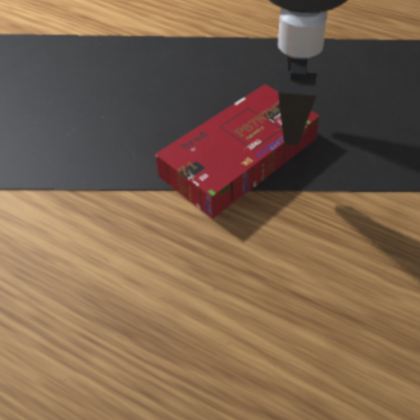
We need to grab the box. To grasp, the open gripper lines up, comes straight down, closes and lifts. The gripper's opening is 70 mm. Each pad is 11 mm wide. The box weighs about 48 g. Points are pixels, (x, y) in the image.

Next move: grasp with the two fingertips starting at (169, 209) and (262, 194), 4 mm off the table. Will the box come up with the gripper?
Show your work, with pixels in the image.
Way in: clear.
The fingers overlap it by 21 mm from their tips.
They meet a corner or a slope.
That's too steep for friction to hold.
Answer: No
